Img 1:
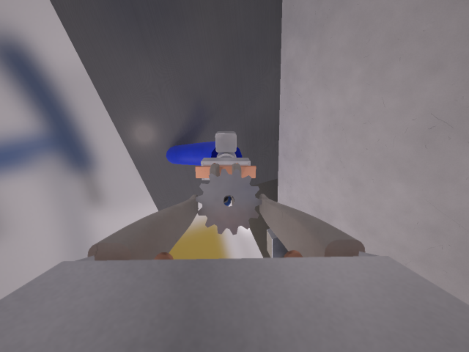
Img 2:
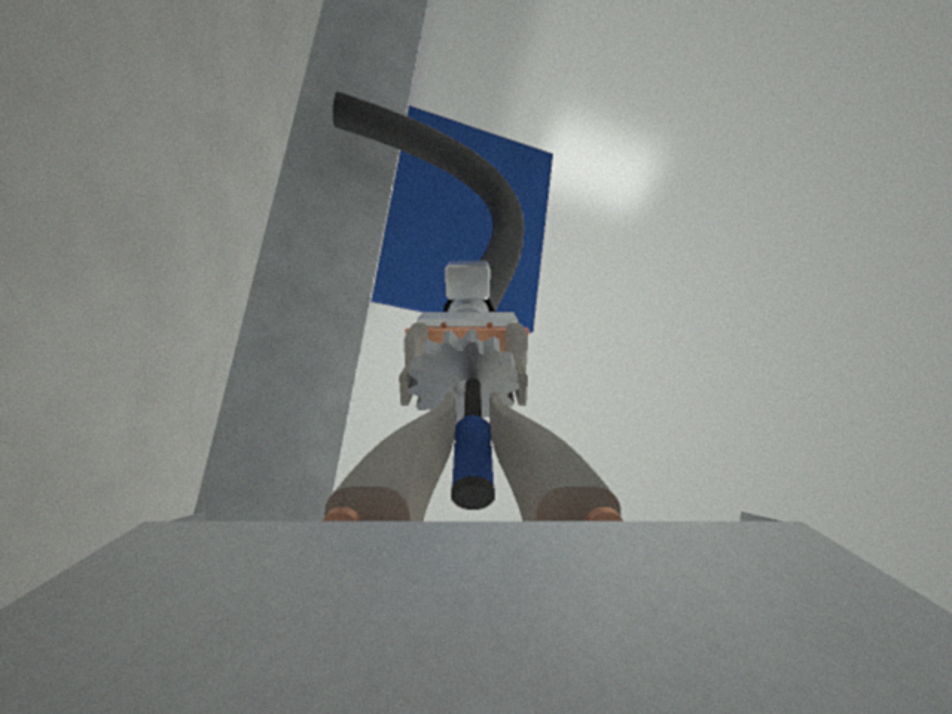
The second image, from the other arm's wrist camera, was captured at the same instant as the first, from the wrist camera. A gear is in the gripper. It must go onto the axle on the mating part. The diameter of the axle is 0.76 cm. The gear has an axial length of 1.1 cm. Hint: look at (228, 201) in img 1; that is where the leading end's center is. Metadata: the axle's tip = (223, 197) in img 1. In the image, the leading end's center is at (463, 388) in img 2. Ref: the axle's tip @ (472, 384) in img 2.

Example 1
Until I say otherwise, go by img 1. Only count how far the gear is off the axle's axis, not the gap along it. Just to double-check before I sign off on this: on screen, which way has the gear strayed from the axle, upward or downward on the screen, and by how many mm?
Downward, 3.6 mm
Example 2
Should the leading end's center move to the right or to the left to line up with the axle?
Left
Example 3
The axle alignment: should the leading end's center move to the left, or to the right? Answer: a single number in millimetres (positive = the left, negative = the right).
4.5
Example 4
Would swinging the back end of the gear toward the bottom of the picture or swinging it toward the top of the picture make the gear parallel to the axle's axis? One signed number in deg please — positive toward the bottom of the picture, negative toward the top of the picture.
0
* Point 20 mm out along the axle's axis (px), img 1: (222, 195)
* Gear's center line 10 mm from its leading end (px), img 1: (228, 200)
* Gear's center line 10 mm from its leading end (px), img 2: (463, 376)
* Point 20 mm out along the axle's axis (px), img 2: (472, 360)
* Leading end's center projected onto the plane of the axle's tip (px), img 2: (463, 390)
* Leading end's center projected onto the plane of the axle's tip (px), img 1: (228, 201)
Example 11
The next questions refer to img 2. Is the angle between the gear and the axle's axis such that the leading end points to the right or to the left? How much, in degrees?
0°
